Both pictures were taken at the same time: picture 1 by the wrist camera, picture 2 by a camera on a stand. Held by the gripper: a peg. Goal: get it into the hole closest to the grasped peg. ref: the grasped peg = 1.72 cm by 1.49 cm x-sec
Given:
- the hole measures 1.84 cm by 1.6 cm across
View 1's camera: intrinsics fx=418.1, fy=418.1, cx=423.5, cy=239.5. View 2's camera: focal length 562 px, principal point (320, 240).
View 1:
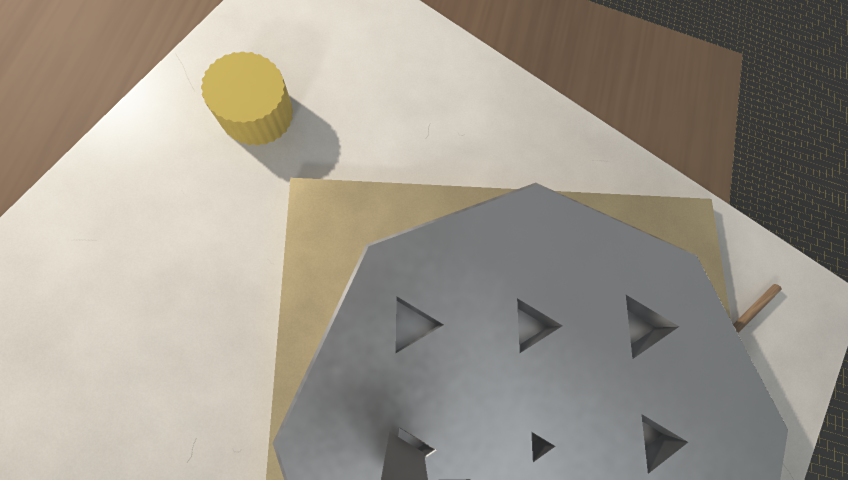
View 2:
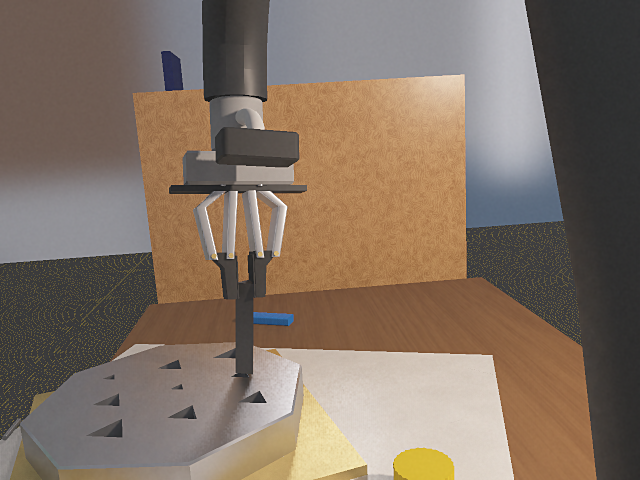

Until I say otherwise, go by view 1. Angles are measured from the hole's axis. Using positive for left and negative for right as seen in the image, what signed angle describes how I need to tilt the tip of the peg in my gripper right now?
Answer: 5°

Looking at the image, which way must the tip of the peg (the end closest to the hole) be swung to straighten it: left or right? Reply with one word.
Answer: left

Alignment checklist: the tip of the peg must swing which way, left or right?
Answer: left

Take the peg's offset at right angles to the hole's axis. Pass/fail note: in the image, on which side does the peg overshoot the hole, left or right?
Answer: Left
